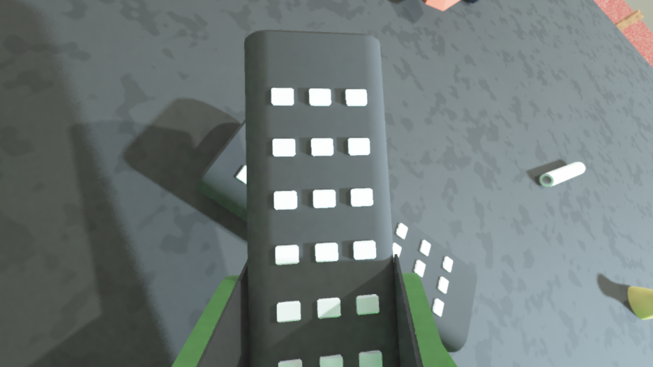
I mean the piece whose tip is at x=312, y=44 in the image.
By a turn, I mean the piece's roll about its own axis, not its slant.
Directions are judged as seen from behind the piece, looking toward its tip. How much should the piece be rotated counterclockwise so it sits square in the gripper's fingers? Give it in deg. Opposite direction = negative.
+15
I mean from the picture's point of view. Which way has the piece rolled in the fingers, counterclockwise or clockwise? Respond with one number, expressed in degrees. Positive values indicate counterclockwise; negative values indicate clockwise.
-15
